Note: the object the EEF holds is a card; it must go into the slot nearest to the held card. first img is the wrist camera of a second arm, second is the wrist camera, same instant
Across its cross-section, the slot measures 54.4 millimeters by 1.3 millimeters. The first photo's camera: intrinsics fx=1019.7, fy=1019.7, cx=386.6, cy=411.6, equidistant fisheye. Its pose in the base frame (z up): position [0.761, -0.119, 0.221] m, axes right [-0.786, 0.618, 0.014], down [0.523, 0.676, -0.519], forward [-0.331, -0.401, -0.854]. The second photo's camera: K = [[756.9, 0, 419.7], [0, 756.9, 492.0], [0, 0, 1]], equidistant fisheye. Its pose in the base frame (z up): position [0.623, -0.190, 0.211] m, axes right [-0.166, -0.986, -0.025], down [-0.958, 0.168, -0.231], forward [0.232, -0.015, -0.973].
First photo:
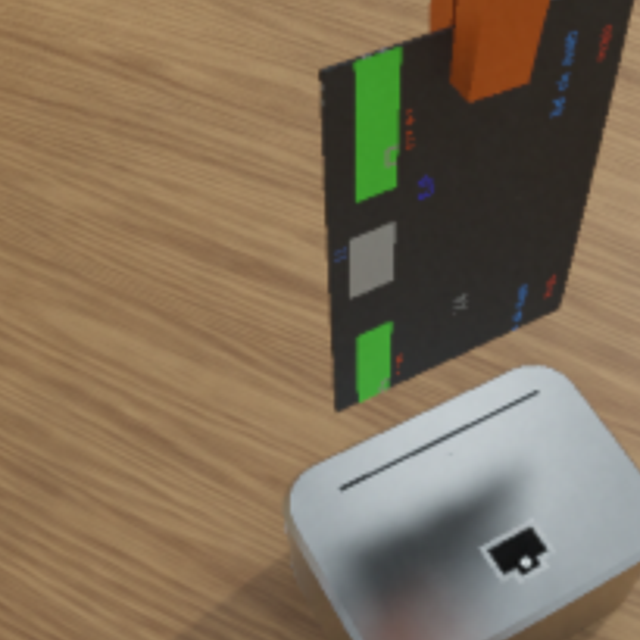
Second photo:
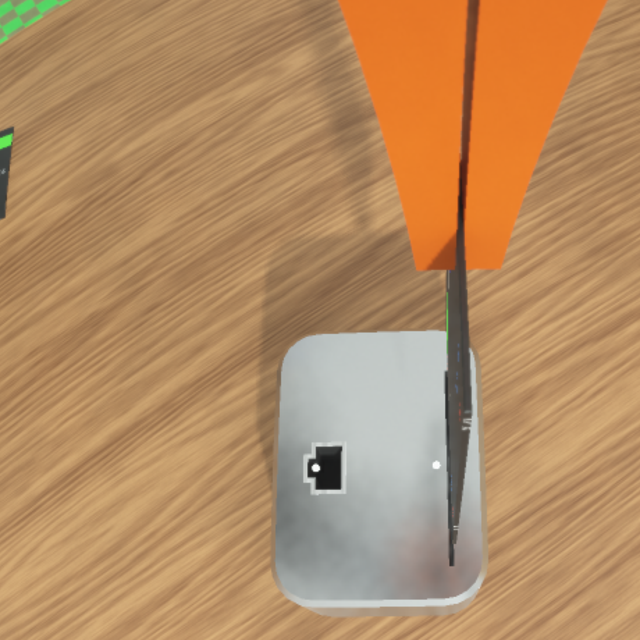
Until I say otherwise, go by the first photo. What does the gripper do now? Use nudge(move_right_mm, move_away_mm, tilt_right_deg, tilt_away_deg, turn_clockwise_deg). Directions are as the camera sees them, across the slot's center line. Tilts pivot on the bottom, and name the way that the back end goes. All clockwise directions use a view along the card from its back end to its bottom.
nudge(0.0, 0.0, 0, 0, 0)
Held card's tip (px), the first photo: (451, 358)
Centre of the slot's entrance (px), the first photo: (442, 439)
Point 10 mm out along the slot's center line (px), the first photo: (445, 416)
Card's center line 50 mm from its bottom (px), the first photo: (472, 188)
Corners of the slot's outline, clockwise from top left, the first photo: (341, 485), (533, 391), (536, 395), (344, 490)
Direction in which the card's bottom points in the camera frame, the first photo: [-0.02, 0.52, 0.85]
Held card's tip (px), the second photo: (451, 425)
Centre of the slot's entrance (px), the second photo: (449, 465)
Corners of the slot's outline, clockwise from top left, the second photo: (444, 374), (449, 374), (454, 562), (449, 562)
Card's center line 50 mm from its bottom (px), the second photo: (454, 329)
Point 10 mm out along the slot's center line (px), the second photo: (449, 454)
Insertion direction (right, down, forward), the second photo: [0.02, 0.23, 0.97]
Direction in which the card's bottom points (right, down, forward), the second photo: [0.03, 0.23, 0.97]
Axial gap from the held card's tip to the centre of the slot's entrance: 34 mm
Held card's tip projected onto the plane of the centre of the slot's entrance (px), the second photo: (449, 464)
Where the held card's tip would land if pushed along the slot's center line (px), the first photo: (442, 439)
